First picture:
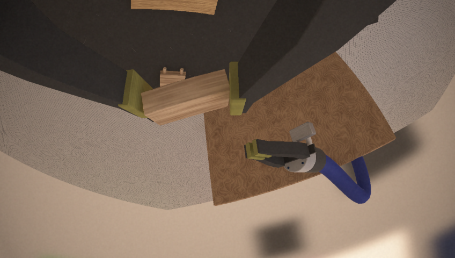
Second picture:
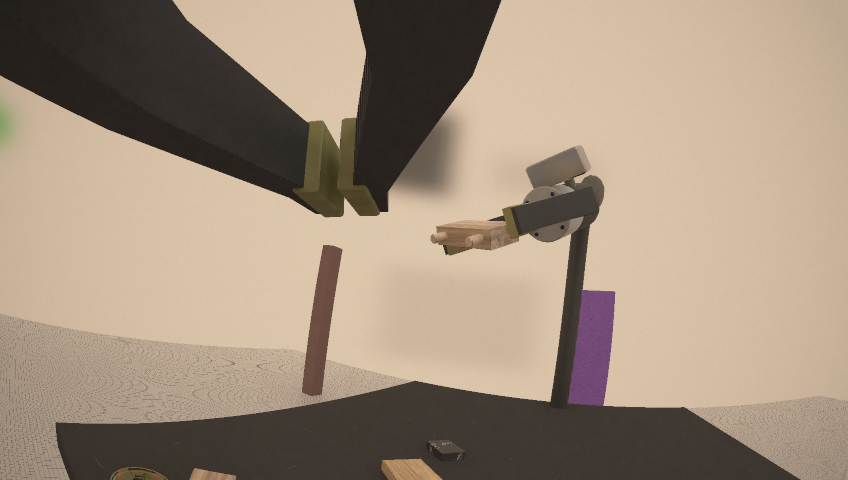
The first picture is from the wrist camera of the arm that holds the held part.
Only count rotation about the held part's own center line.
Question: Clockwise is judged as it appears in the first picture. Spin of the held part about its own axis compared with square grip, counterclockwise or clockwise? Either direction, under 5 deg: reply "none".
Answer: counterclockwise
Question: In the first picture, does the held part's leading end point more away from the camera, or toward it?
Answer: away
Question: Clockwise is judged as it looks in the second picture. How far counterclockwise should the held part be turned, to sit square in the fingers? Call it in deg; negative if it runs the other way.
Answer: +16
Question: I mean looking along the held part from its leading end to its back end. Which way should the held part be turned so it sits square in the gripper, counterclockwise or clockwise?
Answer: counterclockwise
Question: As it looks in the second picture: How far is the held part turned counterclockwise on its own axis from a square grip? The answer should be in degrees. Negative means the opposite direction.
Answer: -16
